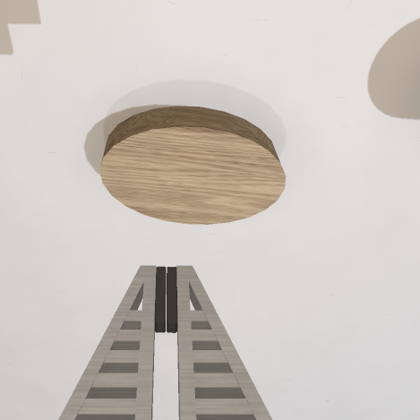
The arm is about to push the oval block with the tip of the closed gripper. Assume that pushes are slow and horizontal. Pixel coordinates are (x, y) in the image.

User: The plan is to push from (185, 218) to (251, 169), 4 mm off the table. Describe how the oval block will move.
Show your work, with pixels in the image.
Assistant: In the image, it goes mostly right.
The center of mass is at (192, 167). Projected to the push's height, it's at (192, 159).
The push's line passes below the center of mass.
Pushing right, below the center of mass, turns it counterclockwise.
Answer: It slides, and turns counterclockwise by about 30° (seen from above).
